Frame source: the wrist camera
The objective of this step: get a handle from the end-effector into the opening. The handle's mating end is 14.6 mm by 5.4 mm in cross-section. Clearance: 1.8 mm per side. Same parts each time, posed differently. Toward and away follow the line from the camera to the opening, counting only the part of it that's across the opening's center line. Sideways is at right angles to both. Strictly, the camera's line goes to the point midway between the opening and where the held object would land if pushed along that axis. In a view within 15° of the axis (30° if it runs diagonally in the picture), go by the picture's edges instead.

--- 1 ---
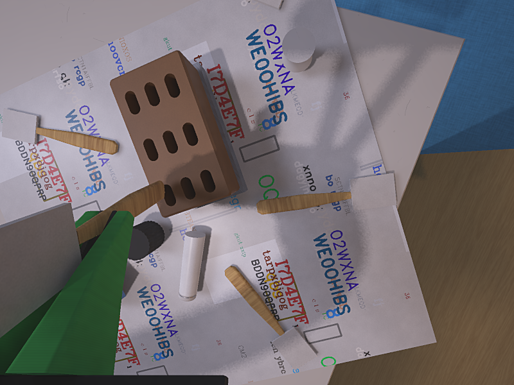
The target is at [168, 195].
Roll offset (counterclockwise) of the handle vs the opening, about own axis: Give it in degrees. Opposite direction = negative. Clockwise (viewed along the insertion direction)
-20

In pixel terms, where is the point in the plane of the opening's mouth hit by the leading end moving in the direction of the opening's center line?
[165, 188]

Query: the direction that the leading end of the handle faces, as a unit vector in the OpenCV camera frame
[0.00, -0.23, 0.97]

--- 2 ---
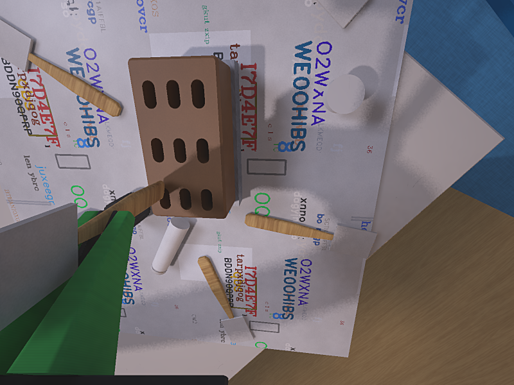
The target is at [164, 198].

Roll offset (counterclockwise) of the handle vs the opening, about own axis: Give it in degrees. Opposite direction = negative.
-9

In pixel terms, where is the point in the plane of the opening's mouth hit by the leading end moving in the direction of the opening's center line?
[163, 187]

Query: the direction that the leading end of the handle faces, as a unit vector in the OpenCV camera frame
[0.00, -0.23, 0.97]

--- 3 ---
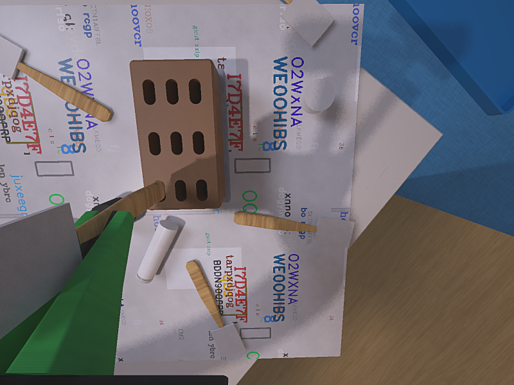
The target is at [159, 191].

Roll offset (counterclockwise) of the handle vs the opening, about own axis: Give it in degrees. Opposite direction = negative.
1

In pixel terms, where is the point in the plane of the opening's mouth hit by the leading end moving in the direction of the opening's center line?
[167, 186]

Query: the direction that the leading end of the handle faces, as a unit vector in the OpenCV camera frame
[0.00, -0.23, 0.97]

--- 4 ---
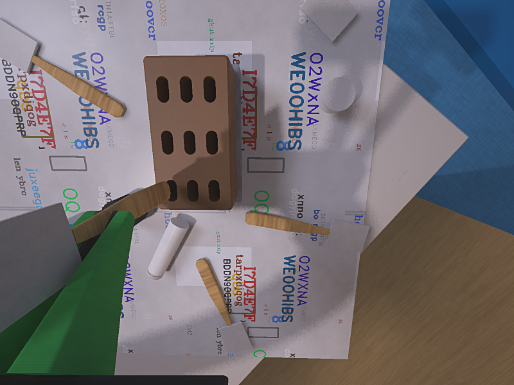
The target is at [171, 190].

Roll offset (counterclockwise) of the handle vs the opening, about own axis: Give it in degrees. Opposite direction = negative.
9

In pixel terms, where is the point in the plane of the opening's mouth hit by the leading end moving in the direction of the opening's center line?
[171, 186]

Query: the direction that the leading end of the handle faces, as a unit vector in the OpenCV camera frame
[0.06, -0.23, 0.97]

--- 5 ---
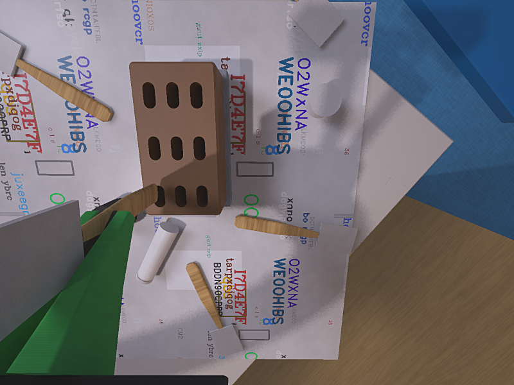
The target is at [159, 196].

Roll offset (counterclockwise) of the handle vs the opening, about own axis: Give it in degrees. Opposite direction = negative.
-3

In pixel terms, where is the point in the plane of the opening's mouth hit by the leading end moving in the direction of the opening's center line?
[158, 189]

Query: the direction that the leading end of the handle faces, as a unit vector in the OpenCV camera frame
[-0.08, -0.20, 0.98]

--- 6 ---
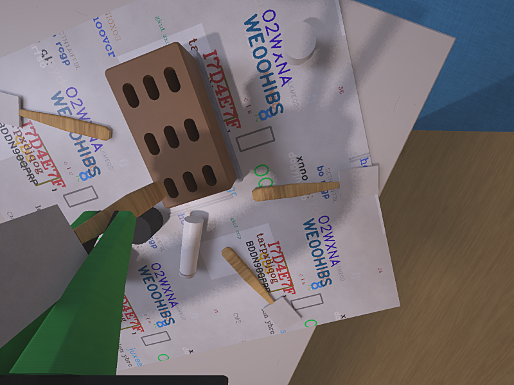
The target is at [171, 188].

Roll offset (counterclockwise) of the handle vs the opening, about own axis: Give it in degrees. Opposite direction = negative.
3

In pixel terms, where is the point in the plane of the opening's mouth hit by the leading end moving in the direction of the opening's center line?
[169, 184]

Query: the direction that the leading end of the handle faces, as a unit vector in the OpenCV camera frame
[0.00, -0.23, 0.97]

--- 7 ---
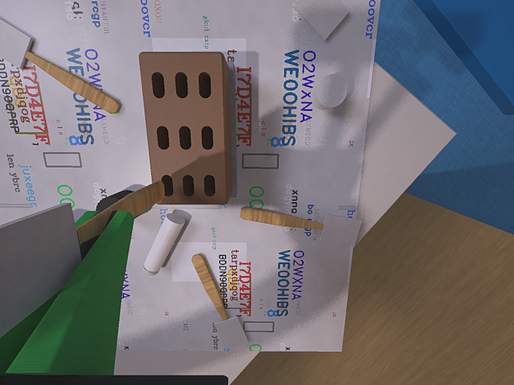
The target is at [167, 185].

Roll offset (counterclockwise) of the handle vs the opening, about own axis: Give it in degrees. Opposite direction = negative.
0

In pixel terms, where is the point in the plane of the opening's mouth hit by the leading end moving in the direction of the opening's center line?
[167, 185]

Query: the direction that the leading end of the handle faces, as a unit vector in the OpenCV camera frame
[0.00, -0.23, 0.97]

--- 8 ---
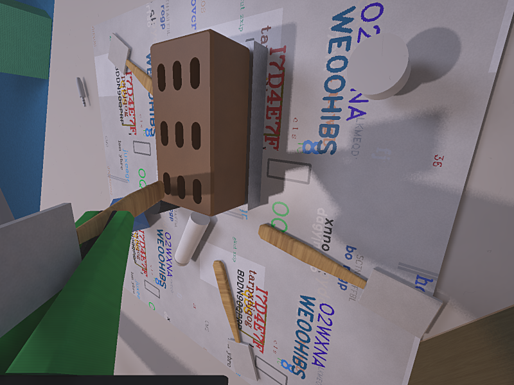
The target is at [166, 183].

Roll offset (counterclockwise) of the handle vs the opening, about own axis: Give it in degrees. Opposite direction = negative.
3

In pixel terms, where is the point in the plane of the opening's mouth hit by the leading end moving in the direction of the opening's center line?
[167, 187]

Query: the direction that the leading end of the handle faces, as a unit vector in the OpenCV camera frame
[0.00, -0.23, 0.97]
